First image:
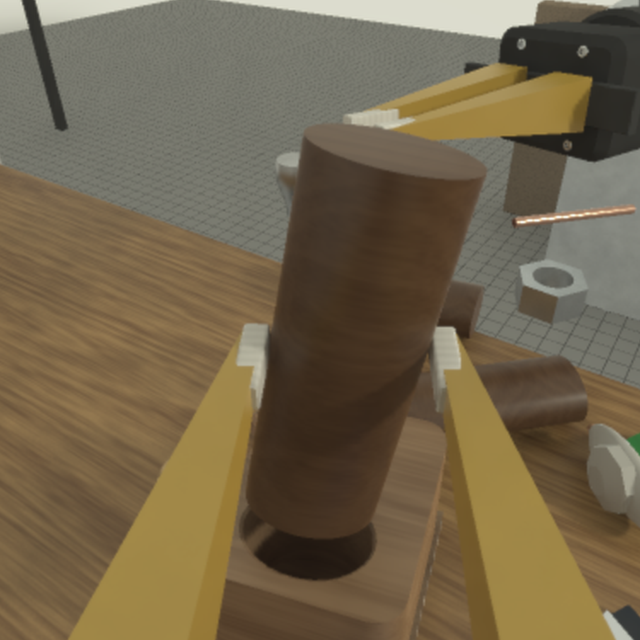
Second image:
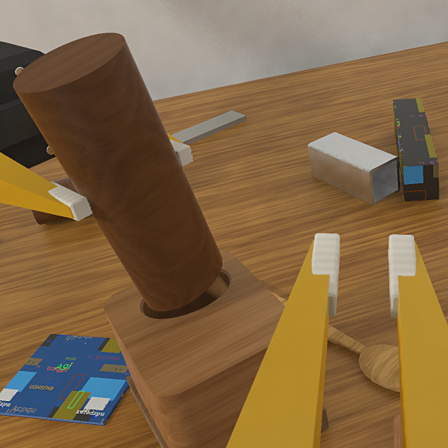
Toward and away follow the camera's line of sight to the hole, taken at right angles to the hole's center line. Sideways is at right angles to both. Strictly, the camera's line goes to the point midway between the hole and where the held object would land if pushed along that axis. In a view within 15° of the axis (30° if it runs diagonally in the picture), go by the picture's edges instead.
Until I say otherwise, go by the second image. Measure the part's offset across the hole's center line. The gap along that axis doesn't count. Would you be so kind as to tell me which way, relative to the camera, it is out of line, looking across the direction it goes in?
Toward the camera
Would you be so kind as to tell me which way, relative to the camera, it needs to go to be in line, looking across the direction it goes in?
Away from the camera
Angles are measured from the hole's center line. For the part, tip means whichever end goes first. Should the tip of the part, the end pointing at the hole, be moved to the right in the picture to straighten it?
No
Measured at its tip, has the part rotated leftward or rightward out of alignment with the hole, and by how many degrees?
Rightward, 8°
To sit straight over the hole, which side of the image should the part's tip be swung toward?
Left
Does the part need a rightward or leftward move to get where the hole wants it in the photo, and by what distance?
Leftward, 1.0 mm
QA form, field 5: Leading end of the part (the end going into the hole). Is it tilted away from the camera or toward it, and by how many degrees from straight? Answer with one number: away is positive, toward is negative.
8°
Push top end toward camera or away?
away
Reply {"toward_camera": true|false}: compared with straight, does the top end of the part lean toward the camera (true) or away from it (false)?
{"toward_camera": true}
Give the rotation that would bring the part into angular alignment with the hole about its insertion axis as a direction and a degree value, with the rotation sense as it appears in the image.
clockwise 17 deg
